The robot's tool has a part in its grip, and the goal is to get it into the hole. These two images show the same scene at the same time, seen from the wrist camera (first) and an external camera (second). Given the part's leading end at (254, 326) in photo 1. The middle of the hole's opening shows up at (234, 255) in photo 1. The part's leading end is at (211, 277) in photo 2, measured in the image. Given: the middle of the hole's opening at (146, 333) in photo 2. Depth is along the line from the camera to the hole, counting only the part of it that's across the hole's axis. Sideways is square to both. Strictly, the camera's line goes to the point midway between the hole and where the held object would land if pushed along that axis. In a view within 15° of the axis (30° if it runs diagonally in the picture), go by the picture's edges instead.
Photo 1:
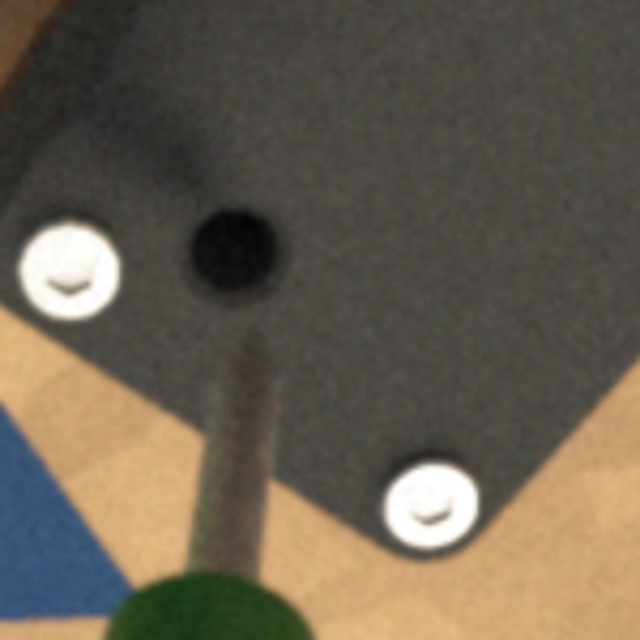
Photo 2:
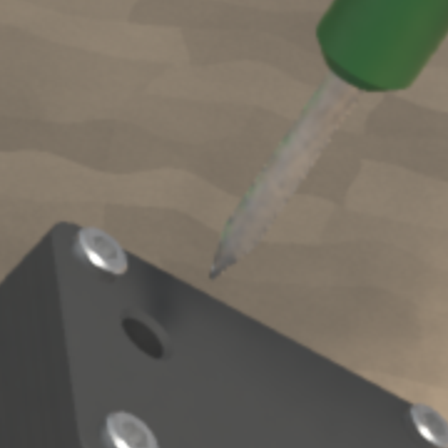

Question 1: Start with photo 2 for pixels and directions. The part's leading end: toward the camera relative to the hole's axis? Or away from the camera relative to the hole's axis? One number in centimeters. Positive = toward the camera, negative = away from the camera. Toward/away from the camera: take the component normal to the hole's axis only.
+0.05
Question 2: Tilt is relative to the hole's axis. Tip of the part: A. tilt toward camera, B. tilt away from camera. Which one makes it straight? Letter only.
A
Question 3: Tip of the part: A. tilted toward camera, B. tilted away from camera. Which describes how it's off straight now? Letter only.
B
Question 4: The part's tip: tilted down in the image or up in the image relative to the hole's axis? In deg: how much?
down, 10 degrees
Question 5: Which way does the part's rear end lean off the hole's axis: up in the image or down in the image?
up
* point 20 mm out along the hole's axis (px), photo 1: (252, 395)
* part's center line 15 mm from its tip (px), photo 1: (234, 475)
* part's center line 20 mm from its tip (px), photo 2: (311, 132)
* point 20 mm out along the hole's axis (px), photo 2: (271, 211)
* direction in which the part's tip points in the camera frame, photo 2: [-0.36, 0.66, 0.66]
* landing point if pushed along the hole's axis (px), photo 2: (149, 338)
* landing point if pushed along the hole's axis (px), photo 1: (245, 258)
